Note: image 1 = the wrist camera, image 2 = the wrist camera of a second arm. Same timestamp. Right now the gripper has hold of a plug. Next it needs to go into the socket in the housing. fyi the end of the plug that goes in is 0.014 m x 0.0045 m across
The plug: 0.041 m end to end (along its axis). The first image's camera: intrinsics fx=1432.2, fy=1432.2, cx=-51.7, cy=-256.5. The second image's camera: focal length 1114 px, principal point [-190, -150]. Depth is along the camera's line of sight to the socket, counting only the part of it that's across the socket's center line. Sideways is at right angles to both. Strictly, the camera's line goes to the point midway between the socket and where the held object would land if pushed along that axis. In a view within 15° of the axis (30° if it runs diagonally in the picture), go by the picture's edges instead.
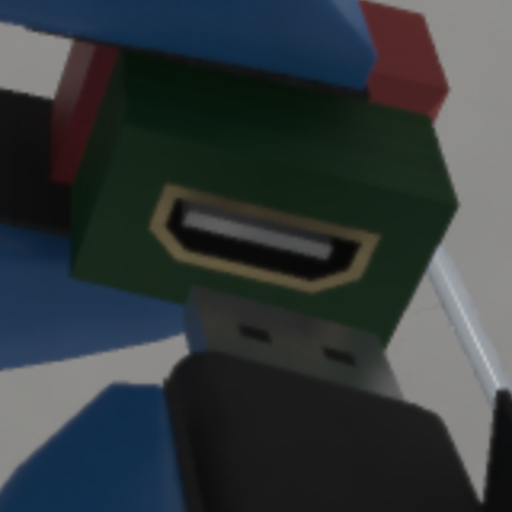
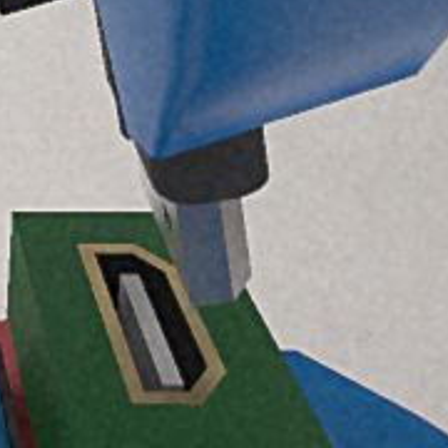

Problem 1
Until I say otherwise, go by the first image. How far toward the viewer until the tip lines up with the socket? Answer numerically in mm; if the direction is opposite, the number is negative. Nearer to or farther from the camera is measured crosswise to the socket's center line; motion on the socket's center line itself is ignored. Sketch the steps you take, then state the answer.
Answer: The first image: tip at [274, 333], socket at [258, 243]
The second image: tip at [197, 239], socket at [150, 316]
Let g be the gap along the axis, d the offset away from the first image's camera, and s the offset to the right in the first image
s ≈ 0.2 mm
In the first image it looks 6.2 mm out along the axis: 0.7 g + 0.72 d = 6.2
In the second image it looks 2.6 mm across the axis (right is positive): 0.73 d - 0.68 s = 2.6
Solving: g = 5.0 mm, d = 3.7 mm
Answer: 3.7
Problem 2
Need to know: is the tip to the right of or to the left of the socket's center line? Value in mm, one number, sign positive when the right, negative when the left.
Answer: 0.2
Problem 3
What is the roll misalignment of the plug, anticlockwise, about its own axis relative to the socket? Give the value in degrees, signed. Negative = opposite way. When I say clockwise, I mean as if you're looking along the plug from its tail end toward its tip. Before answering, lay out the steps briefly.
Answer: Across its tip, its midline runs from [182, 308] to [365, 358]
Matched to the socket, that would run from [181, 312] to [367, 354]
So it's rolled about 2° clockwise
Answer: -2
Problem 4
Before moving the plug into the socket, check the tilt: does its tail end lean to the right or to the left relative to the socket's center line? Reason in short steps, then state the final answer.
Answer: Tip at [274, 333]
10 mm back along its center line: [304, 429]
If it were straight, that would be at [291, 453]
The difference has a component of 15.6 px to the right
At about 15.38 px/mm, that's 15.6 / 15.38 = 1.0 mm
Its tail end leans asin(1.0 / 10) = 6° that way, so its tip points to the left
Answer: Right
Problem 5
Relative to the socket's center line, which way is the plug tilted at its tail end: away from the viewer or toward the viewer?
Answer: Toward
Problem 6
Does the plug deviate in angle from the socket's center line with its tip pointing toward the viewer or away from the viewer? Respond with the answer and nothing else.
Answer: Away
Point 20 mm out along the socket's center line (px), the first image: [292, 479]
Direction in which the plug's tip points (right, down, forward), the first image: [0.03, -0.23, 0.97]
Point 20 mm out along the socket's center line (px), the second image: [175, 58]
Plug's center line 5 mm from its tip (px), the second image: [188, 177]
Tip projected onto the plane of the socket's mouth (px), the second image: [191, 300]
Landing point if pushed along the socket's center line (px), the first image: [266, 280]
